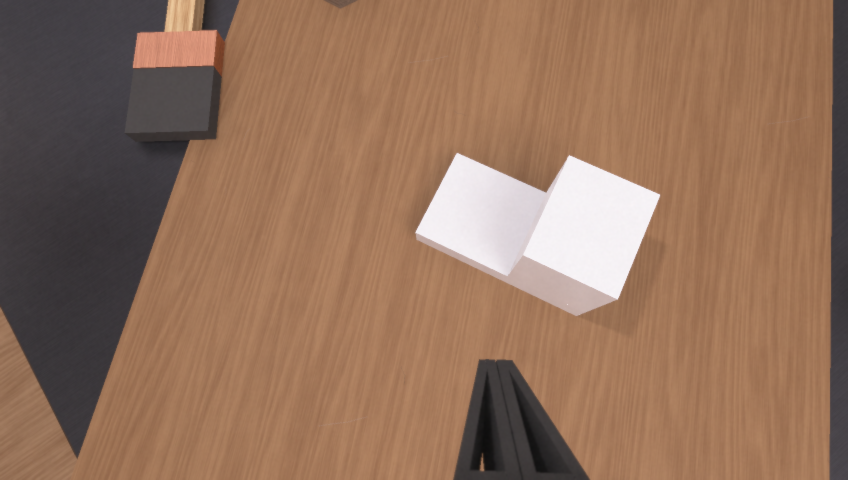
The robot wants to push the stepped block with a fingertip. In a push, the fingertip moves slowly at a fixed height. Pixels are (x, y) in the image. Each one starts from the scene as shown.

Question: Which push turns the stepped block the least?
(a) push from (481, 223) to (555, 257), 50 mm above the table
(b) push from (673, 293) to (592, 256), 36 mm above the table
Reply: (b)

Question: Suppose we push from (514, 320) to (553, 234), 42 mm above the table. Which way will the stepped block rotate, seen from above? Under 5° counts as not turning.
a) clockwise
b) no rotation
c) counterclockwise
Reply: b

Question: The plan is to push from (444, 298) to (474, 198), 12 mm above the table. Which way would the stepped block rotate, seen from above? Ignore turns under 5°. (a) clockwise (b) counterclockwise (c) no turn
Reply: a

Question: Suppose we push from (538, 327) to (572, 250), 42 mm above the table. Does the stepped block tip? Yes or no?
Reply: No

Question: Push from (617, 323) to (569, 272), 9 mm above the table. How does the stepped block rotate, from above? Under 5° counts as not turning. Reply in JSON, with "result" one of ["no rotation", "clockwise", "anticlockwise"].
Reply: {"result": "no rotation"}

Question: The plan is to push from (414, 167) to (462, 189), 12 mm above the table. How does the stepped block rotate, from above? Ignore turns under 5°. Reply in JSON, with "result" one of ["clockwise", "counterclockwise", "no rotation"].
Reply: {"result": "no rotation"}

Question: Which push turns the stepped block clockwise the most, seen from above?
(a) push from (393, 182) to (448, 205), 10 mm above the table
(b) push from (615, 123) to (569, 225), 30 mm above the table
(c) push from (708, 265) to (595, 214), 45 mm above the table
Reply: (b)
